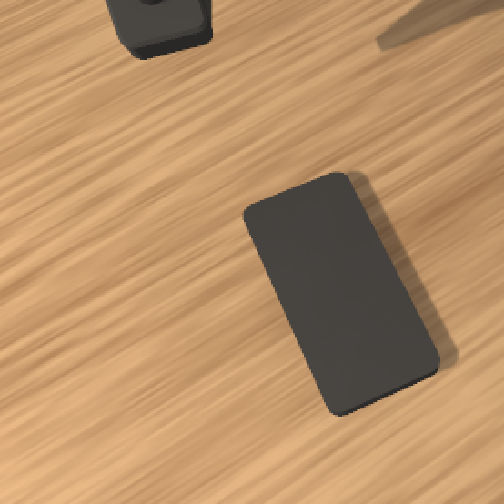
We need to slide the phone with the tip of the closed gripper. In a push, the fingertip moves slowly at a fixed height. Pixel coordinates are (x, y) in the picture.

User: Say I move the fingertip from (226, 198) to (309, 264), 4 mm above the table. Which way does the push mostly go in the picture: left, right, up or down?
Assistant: right

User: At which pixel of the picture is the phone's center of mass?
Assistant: (338, 287)

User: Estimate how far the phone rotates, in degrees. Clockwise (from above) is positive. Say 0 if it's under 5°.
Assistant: 0
